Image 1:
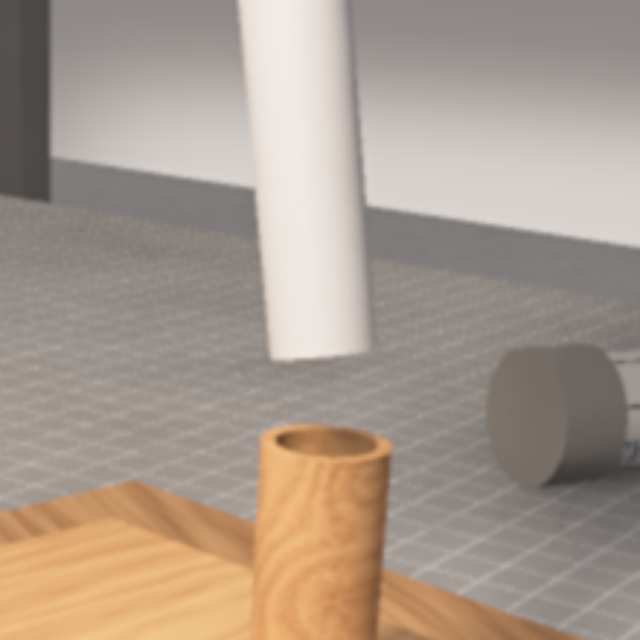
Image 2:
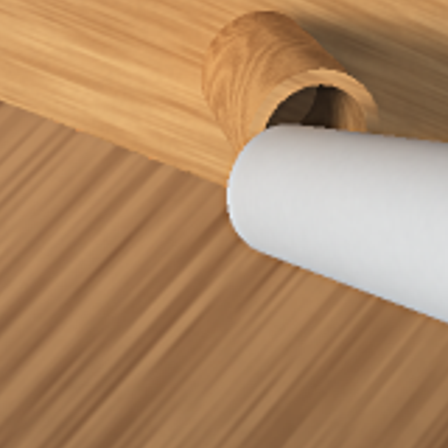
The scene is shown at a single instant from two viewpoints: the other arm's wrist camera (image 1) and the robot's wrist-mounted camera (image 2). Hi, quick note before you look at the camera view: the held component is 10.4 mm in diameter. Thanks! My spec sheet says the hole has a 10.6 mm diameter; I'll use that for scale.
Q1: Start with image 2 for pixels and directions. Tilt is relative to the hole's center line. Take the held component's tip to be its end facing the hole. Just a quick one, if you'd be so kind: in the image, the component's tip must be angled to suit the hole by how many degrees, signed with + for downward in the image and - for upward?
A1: -11°
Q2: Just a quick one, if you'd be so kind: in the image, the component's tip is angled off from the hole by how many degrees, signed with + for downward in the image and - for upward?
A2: +11°
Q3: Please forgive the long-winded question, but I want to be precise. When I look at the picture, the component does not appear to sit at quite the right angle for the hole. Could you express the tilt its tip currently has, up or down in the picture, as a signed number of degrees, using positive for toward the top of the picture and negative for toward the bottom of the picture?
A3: -11°
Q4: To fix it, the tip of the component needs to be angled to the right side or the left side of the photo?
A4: It needs to be angled to the right side.
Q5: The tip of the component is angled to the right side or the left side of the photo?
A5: It is angled to the left side.
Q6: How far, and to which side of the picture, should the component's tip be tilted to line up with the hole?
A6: 8° to the right
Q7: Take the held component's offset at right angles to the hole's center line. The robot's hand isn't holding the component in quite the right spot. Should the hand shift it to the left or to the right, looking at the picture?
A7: It should shift it to the right.
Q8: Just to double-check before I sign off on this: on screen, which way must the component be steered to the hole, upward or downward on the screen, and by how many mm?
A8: Upward, 0.7 mm
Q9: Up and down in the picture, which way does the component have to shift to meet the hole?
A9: Up
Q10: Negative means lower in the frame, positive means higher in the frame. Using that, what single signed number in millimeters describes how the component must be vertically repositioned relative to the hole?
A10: +0.7 mm
